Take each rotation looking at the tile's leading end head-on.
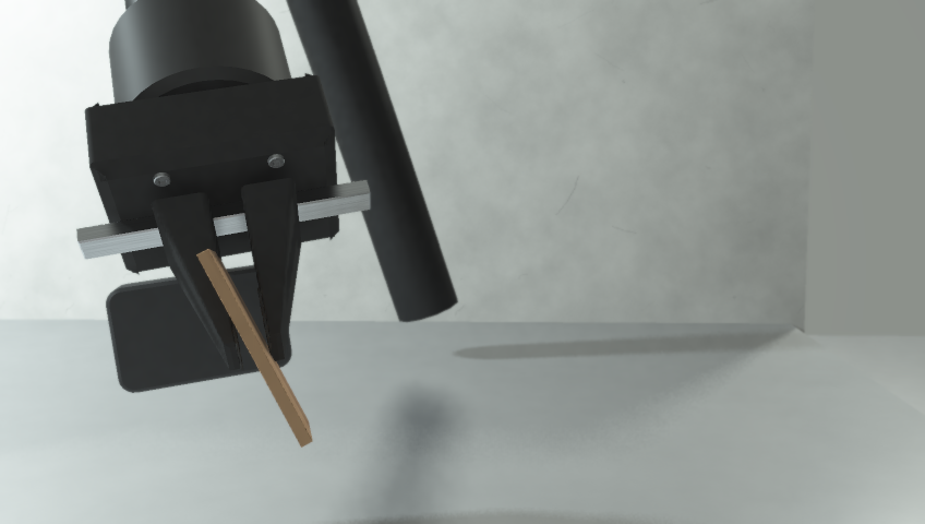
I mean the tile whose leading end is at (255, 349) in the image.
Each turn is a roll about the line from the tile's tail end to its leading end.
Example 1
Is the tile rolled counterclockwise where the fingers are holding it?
Yes
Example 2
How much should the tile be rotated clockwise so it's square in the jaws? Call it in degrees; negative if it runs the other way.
17.1
